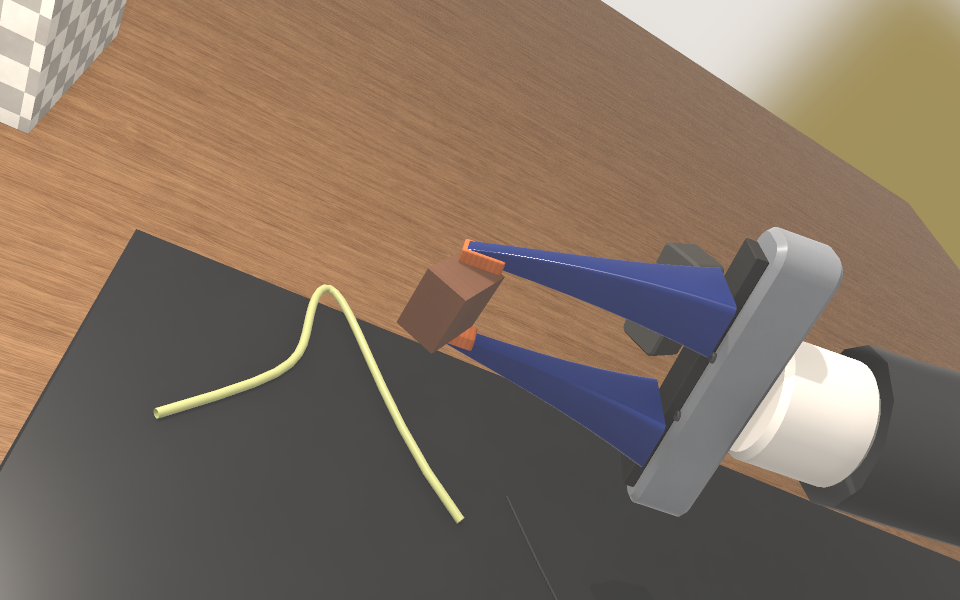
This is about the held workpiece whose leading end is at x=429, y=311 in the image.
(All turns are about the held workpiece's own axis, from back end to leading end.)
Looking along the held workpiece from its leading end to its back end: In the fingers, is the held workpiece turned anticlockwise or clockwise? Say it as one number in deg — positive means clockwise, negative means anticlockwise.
11
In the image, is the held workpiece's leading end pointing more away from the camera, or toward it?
toward
